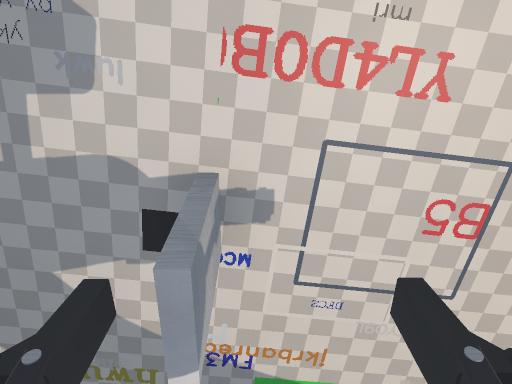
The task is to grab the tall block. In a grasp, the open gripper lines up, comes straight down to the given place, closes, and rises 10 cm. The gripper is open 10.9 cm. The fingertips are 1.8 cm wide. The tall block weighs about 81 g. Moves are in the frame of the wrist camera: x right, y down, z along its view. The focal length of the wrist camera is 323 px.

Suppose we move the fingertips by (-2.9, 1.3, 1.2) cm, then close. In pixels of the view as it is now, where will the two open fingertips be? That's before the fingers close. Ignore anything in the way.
(56, 319) and (313, 318)

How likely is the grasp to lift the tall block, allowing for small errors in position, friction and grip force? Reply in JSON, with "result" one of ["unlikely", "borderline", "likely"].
{"result": "likely"}

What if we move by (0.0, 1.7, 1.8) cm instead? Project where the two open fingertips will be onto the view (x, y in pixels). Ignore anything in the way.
(130, 323) and (376, 322)

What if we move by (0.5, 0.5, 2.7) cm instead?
(149, 288) and (380, 287)

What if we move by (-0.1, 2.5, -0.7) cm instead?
(101, 371) and (397, 369)
